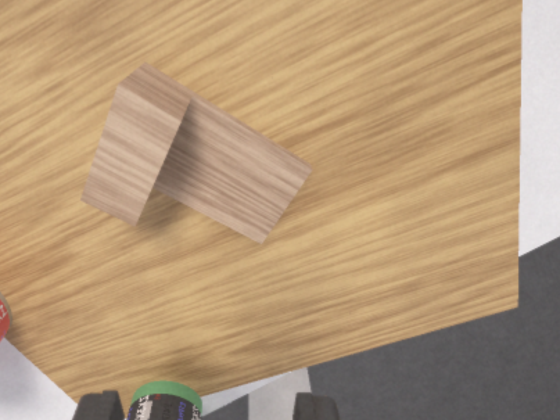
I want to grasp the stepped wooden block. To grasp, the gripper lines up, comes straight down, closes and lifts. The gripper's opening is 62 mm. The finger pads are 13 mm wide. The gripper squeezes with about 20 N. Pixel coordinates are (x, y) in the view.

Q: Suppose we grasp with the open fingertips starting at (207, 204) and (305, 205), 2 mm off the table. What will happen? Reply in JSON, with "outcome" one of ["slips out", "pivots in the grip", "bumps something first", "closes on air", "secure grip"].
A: {"outcome": "bumps something first"}
